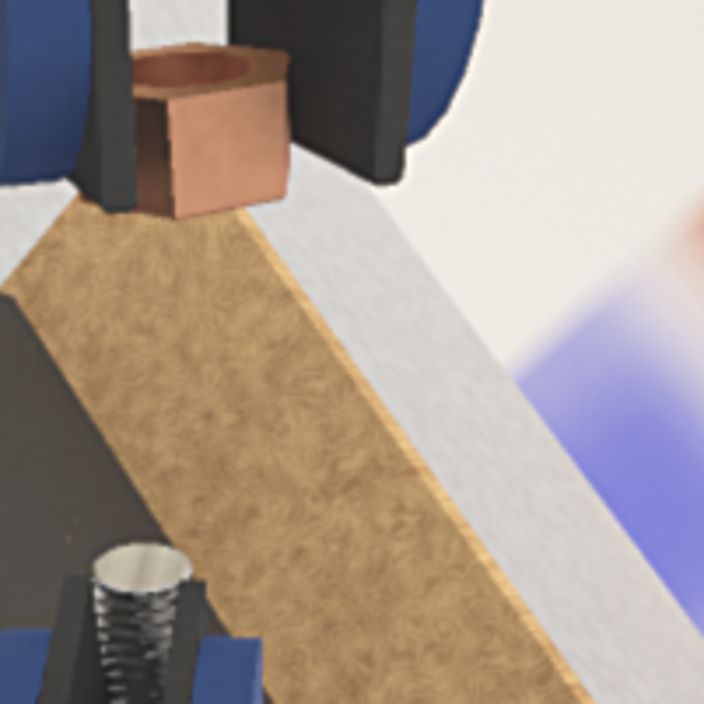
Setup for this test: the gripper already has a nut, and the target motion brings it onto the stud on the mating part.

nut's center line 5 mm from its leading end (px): [183, 100]
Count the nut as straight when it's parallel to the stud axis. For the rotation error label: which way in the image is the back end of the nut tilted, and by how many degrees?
Left, 2°
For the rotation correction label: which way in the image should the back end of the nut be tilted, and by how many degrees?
Right, 2°
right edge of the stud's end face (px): [191, 564]
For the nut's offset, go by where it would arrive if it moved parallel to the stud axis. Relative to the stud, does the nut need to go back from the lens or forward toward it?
Back from the lens, 3 mm.
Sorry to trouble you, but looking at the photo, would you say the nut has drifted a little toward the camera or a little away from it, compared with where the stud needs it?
toward
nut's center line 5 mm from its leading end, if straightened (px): [186, 99]
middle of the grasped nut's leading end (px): [188, 184]
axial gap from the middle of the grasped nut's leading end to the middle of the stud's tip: 29 mm
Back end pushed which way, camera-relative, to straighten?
Away from the camera.
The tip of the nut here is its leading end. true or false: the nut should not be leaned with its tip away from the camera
true
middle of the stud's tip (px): [142, 566]
